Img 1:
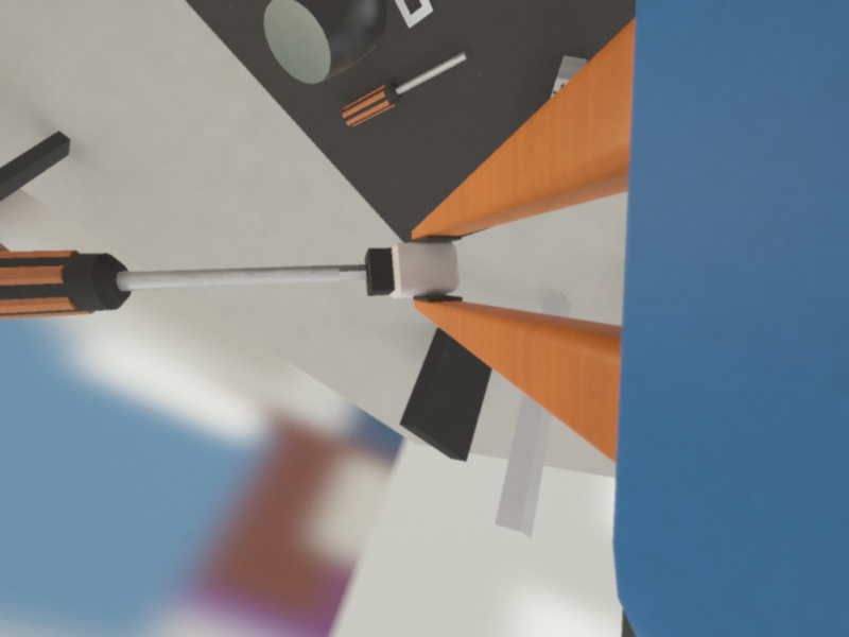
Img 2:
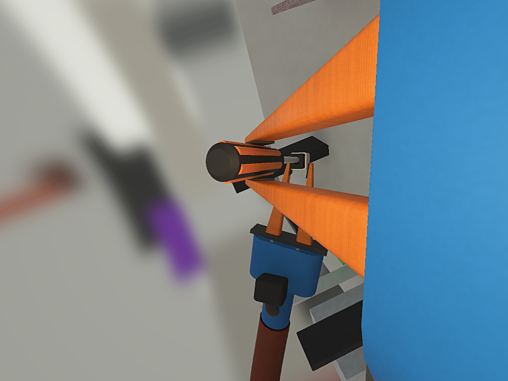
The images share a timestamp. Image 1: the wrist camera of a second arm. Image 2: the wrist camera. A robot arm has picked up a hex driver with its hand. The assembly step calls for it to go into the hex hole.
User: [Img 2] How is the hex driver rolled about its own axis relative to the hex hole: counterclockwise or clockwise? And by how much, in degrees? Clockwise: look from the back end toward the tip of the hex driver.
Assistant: Hard to tell from this view: somewhere between 16.0 degrees clockwise and 25.0 degrees counterclockwise. A closer look or another angle would help.
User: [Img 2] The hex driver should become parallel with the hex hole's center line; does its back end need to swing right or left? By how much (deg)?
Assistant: 0.0 degrees
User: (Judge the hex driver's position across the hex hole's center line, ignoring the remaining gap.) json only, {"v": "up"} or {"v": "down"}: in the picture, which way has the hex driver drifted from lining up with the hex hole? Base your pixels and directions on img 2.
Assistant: {"v": "up"}
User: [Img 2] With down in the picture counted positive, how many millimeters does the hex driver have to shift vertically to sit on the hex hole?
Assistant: 1.7 mm
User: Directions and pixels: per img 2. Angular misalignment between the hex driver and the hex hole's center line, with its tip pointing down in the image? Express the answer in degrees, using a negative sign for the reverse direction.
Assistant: -1.1
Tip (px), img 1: (366, 272)
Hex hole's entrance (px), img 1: (367, 273)
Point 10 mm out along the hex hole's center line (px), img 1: (339, 274)
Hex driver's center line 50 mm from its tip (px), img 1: (217, 277)
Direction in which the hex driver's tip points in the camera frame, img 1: [0.96, -0.07, 0.26]
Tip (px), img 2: (296, 159)
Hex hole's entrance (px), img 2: (296, 161)
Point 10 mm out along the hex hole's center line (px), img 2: (294, 161)
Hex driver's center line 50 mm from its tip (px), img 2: (284, 160)
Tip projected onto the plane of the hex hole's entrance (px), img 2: (296, 159)
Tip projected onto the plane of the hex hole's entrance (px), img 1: (366, 272)
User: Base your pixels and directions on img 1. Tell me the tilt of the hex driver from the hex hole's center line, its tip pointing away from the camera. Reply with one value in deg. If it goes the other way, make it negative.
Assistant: 1.1
